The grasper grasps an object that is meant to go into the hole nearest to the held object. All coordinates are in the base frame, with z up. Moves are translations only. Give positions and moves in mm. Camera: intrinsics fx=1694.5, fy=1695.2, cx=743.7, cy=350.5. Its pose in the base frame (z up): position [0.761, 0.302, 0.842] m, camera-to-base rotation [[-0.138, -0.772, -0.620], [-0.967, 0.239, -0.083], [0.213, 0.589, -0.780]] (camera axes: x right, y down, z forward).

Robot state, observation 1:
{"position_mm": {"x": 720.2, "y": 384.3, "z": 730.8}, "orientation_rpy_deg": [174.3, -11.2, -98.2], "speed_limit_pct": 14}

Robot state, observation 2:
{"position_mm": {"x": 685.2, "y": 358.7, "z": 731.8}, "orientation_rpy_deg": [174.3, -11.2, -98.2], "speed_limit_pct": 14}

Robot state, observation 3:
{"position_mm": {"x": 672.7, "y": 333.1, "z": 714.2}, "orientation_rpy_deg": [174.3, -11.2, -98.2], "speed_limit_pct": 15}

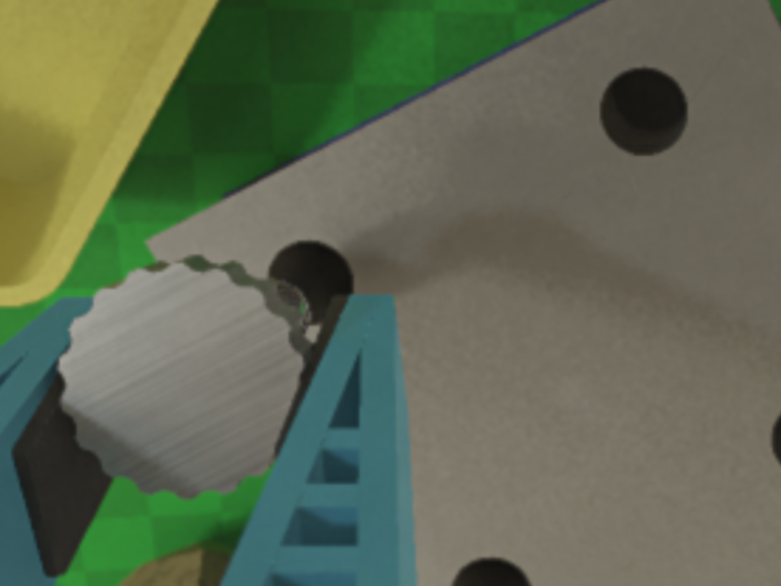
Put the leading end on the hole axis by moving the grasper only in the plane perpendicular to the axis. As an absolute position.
{"x": 673.7, "y": 331.2, "z": 714.0}

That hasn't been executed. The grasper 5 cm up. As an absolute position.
{"x": 672.7, "y": 333.1, "z": 764.2}
